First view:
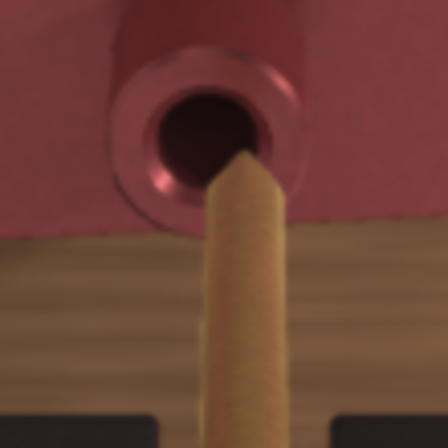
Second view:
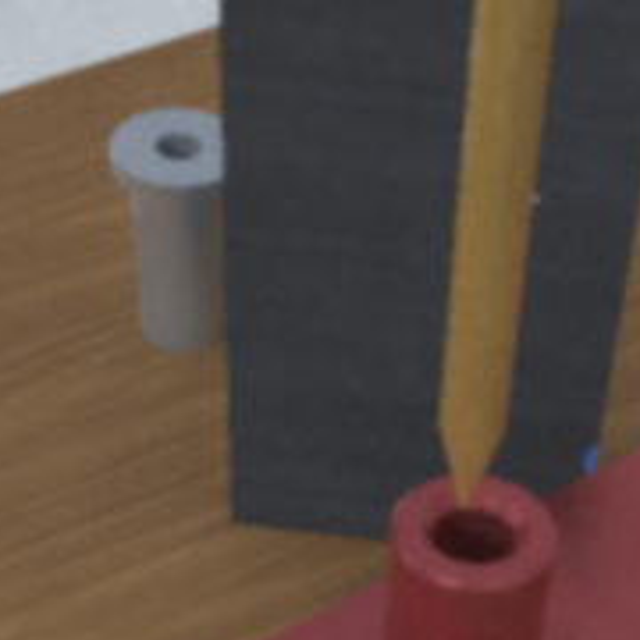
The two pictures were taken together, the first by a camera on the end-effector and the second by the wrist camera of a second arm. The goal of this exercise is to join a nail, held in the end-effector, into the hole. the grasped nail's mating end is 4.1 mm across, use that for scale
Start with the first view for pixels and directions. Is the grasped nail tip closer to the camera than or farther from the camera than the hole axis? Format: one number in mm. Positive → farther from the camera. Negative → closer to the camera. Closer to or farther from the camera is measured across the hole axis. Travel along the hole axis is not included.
-1.1
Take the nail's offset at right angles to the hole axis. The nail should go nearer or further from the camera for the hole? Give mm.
Further, 1.1 mm.
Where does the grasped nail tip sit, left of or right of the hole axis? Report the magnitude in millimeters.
Right, 2.1 mm
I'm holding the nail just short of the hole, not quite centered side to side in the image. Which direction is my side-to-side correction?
Leftward.
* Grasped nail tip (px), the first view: (244, 156)
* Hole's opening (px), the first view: (207, 147)
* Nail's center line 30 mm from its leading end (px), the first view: (244, 408)
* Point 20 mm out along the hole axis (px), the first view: (203, 301)
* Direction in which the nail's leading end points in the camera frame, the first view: [0.00, -0.53, 0.85]
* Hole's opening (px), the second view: (474, 527)
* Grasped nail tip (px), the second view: (464, 502)
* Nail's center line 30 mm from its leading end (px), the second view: (511, 49)
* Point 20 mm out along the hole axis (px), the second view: (504, 262)
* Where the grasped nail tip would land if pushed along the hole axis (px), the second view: (459, 547)
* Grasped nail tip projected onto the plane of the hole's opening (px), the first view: (244, 129)
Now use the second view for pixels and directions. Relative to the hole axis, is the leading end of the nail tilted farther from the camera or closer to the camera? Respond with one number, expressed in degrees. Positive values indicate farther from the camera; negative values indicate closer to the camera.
0.0
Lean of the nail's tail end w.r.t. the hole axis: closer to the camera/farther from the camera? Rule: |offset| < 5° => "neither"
neither
